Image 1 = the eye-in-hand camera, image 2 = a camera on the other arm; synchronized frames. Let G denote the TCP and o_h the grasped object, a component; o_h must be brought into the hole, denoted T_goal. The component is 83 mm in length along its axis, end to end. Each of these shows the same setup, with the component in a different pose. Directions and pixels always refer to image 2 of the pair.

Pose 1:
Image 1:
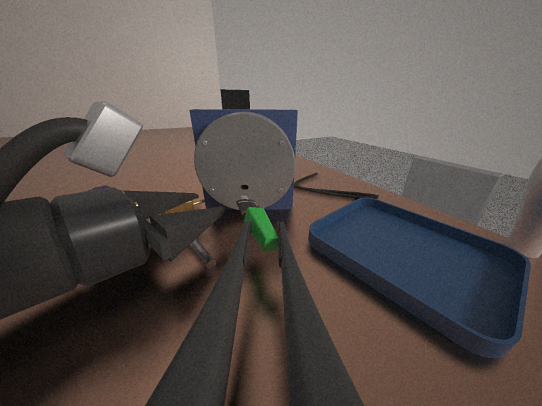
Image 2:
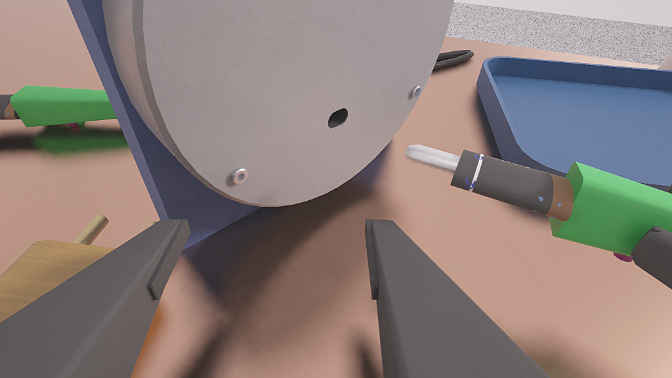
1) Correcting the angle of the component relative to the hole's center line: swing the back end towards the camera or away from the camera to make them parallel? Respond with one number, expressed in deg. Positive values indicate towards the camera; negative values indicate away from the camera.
+16

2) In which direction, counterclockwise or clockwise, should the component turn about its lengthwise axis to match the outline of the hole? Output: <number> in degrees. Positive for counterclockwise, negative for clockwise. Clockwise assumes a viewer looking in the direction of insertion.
+15

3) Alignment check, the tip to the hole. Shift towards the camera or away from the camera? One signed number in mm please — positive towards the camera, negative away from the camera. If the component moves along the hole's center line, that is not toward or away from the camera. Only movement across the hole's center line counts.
+1
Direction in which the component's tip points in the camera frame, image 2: [-0.89, -0.32, 0.33]

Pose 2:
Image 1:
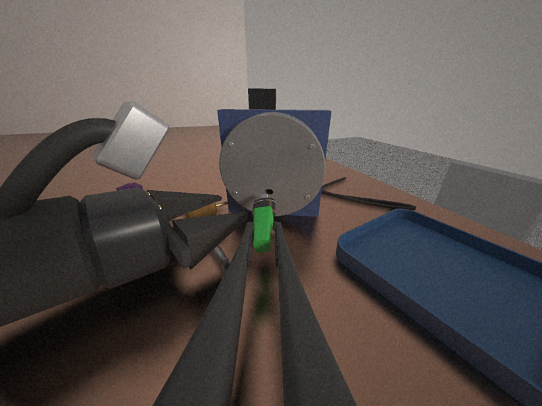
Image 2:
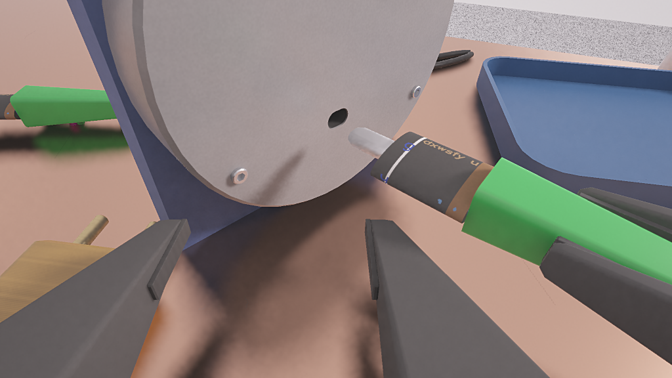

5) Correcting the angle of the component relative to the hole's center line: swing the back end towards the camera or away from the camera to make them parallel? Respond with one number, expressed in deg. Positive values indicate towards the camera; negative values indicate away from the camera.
+5

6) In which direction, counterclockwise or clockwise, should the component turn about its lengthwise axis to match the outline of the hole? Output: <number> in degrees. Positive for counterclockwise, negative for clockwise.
-7

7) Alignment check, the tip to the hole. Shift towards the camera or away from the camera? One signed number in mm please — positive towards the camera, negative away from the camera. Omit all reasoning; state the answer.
-3
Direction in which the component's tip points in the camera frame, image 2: [-0.76, -0.44, 0.48]

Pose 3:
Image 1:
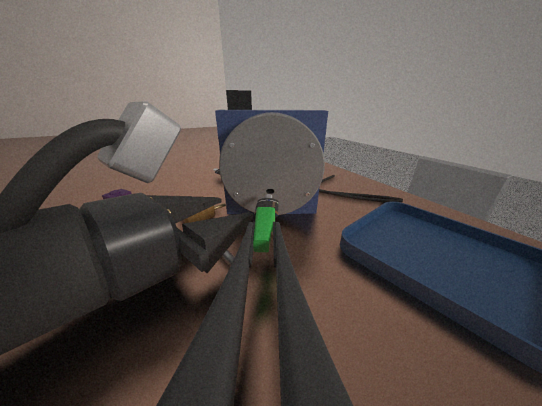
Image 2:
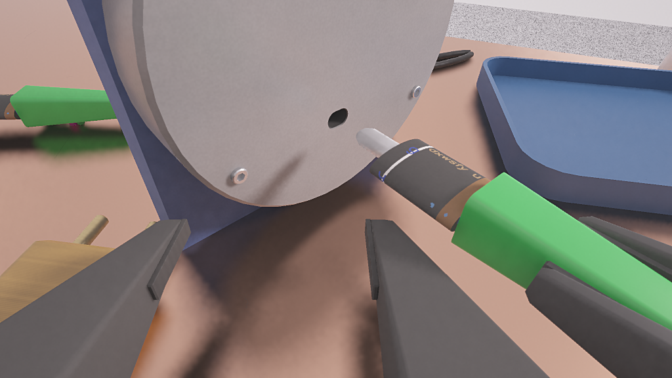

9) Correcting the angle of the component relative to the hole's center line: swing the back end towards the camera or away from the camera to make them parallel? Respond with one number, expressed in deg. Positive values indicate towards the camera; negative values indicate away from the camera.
-3

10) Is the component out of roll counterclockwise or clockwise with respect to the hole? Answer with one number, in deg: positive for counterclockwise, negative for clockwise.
0

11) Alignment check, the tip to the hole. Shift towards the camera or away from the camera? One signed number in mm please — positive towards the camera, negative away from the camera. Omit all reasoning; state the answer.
-2
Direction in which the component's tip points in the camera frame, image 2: [-0.63, -0.52, 0.57]
